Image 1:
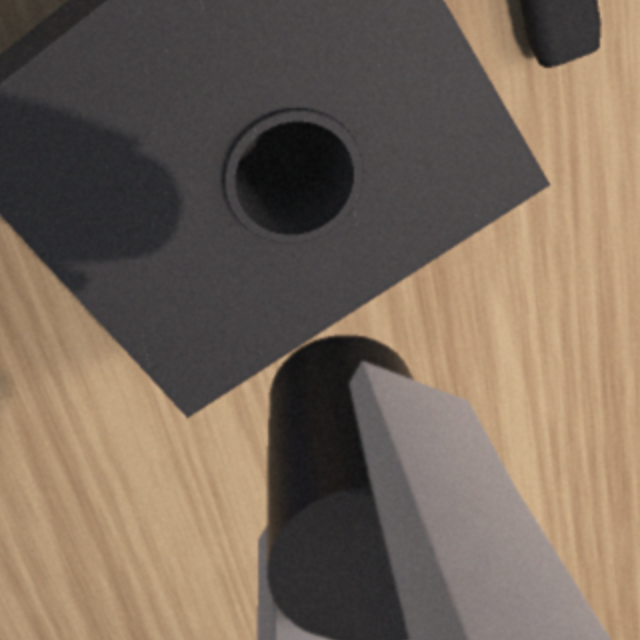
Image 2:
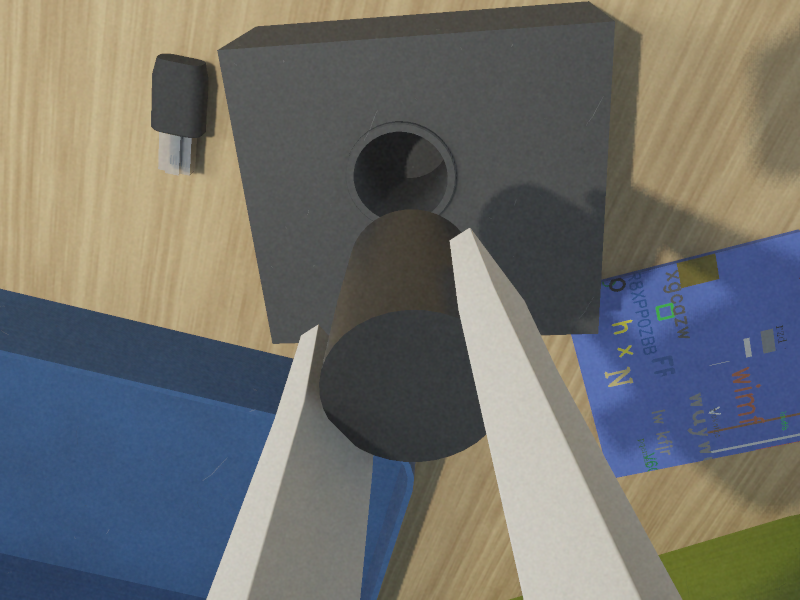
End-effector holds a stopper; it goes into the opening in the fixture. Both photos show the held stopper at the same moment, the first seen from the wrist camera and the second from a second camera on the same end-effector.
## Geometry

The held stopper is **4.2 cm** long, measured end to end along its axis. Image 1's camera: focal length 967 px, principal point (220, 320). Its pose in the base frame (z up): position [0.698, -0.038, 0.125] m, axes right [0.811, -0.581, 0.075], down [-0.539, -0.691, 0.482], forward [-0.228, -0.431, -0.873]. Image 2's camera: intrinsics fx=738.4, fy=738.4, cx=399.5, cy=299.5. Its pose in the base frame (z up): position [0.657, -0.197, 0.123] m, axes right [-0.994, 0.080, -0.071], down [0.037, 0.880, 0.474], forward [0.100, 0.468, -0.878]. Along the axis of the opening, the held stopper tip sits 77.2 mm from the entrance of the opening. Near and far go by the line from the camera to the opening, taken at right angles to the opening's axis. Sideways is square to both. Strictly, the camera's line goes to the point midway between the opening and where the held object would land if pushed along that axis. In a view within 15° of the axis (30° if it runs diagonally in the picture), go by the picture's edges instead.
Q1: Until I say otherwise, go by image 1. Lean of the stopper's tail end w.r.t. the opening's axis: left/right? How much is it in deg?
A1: left, 4 degrees

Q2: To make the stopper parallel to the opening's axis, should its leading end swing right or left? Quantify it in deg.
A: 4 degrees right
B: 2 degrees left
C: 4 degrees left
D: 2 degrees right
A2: C

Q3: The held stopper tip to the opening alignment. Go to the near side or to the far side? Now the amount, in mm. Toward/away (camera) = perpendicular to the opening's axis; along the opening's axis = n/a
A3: near side, 9.2 mm

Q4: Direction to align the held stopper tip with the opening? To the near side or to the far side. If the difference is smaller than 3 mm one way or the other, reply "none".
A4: near side
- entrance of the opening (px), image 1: (294, 179)
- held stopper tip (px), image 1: (341, 397)
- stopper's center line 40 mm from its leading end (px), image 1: (373, 559)
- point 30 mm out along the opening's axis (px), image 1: (314, 230)
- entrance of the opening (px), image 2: (400, 178)
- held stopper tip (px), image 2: (411, 265)
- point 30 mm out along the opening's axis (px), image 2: (392, 215)
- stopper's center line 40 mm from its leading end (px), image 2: (413, 383)
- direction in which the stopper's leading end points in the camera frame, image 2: [0.00, -0.50, 0.86]
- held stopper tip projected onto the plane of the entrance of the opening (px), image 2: (426, 153)
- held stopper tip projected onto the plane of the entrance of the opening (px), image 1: (283, 221)

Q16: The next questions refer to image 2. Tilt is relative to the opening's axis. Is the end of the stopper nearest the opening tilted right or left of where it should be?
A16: left

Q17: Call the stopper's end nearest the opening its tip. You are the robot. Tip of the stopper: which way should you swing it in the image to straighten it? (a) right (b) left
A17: a

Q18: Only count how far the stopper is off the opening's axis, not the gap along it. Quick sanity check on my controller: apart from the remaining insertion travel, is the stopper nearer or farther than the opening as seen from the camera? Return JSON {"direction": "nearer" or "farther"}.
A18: {"direction": "nearer"}

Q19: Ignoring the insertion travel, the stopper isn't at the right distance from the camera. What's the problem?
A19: It's too close to the camera.
